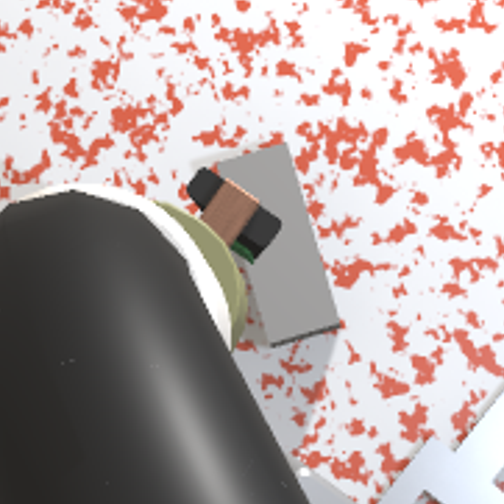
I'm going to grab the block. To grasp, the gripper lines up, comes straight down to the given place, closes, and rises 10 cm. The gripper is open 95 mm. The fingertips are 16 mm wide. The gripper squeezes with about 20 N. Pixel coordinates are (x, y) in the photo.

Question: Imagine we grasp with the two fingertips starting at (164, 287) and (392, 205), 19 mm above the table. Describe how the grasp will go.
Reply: It's held firmly, and lifts cleanly.
